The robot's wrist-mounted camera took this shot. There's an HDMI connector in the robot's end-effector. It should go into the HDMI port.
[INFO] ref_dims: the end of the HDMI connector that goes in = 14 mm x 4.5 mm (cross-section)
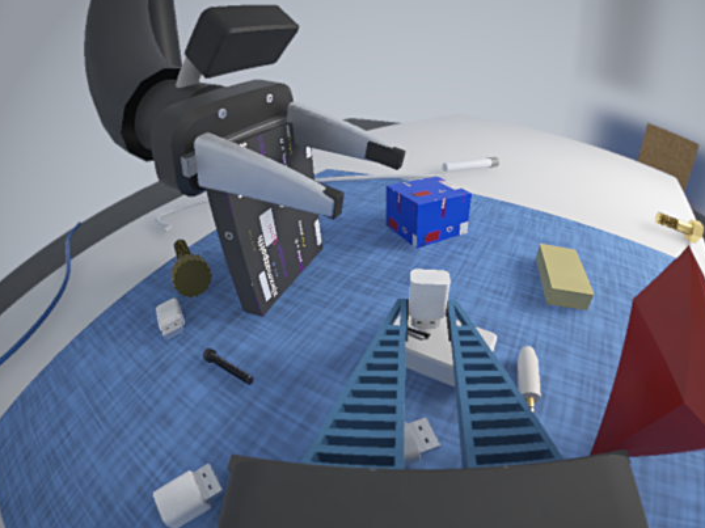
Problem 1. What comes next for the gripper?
Turn the HDMI connector 27° clockwise, as seen from its upper end. Shift the HDMI connector 5 mm left and 3 mm to the near side. Then slide it straight in.
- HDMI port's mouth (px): x=413, y=332
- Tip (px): x=424, y=325
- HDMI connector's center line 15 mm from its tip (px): x=427, y=302
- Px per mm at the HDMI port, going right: 2.0
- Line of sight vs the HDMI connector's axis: 46°
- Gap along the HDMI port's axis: 3 mm
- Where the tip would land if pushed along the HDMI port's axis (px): x=424, y=329
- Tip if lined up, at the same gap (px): x=414, y=329
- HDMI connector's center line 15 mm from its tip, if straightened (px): x=426, y=302
